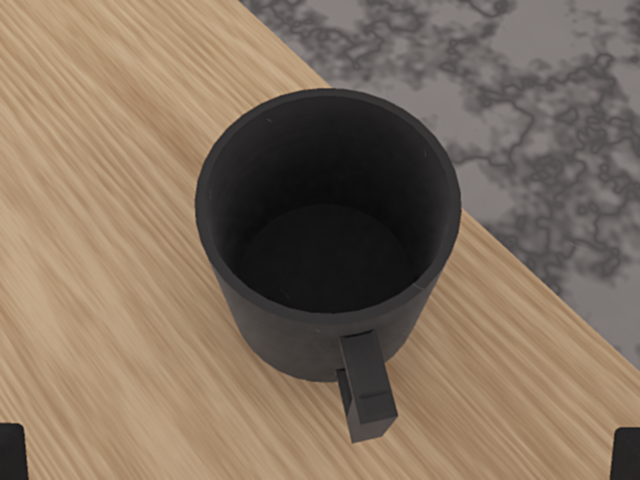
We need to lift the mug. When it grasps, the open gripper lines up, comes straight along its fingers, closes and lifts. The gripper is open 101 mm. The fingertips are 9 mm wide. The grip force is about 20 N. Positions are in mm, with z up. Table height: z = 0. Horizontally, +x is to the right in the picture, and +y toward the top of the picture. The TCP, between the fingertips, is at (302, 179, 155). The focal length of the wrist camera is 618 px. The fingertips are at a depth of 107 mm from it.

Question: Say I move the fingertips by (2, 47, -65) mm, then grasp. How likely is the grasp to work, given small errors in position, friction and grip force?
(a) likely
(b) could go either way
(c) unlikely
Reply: c

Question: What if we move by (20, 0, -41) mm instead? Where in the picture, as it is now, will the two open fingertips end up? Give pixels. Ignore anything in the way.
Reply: (189, 469) and (621, 472)
